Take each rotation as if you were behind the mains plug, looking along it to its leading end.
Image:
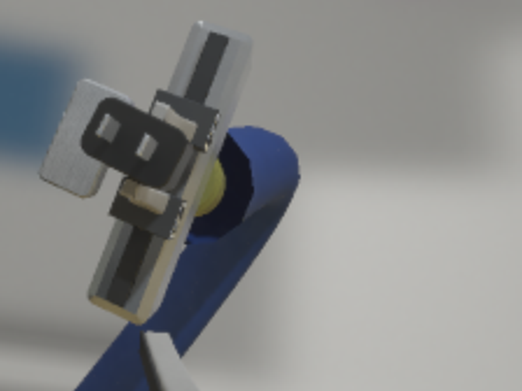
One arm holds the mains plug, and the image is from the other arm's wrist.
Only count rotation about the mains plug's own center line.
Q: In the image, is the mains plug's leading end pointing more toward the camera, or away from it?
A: Toward

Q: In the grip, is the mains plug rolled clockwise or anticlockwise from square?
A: Anticlockwise
